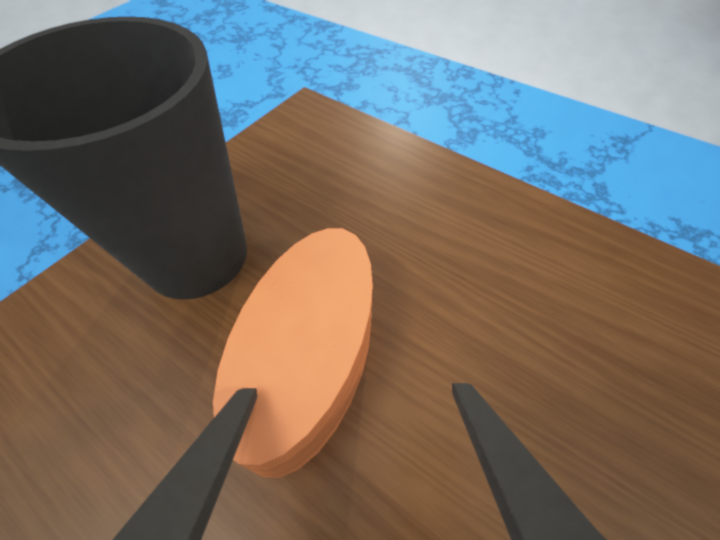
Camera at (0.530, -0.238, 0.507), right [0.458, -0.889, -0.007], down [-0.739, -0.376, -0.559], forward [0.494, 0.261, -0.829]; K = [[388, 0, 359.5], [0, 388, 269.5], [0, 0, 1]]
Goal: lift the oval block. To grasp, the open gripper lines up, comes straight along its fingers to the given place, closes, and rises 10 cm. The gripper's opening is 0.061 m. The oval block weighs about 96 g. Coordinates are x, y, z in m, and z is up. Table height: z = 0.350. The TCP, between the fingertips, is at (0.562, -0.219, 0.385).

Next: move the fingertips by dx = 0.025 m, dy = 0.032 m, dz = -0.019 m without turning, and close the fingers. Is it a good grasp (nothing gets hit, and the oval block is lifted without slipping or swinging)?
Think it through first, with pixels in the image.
Open fingertips: (240, 315) and (390, 312)
Their height above the table: 0.016 m
Way in: clear.
The fingers overlap it by 0.029 m from their tips.
Width at the pads: 0.050 m
Once gripped, the pads press on it about 5° from head-on.
Weight: about 96 g
Center of mass: (305, 343)
The pads can hold that.
Answer: Yes.

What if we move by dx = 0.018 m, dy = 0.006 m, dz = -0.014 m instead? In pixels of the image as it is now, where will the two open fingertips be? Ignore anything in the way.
(281, 353) and (445, 349)

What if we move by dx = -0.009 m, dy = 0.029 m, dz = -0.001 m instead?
(167, 376) and (356, 372)
